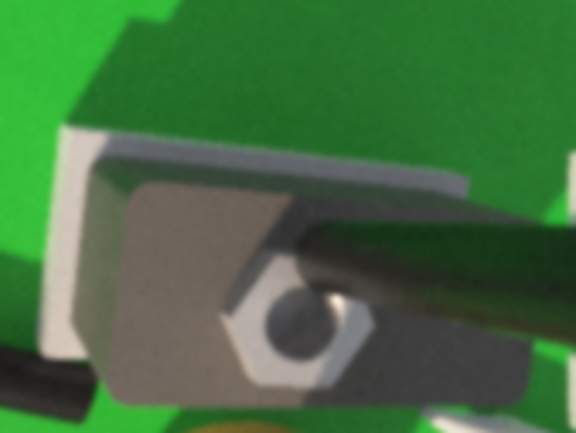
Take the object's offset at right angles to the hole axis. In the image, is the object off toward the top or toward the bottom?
Top

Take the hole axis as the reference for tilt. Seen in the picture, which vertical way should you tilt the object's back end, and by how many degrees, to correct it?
Down, 8°

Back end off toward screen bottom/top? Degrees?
Toward screen top, 8°

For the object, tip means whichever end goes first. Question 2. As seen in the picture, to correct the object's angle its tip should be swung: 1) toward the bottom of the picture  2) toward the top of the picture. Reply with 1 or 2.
2

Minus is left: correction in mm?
-4.0 mm

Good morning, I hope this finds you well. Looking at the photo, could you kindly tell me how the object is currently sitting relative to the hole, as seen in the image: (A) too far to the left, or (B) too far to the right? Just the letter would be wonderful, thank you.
B

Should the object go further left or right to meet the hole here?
left
